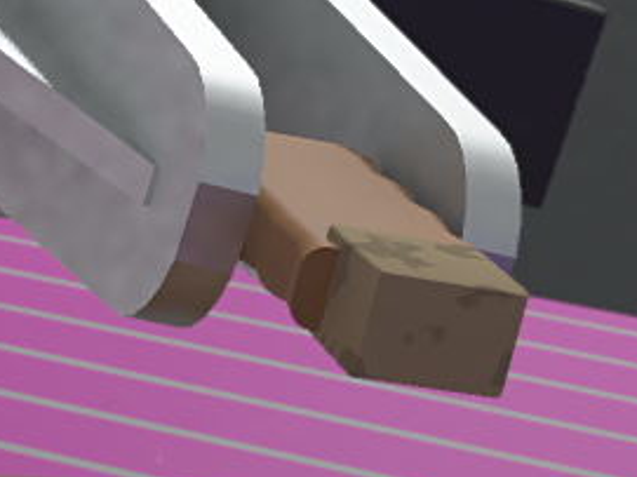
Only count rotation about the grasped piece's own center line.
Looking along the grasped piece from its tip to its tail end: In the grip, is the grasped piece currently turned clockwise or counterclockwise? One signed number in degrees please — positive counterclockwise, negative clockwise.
4.1
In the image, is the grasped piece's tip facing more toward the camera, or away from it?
toward
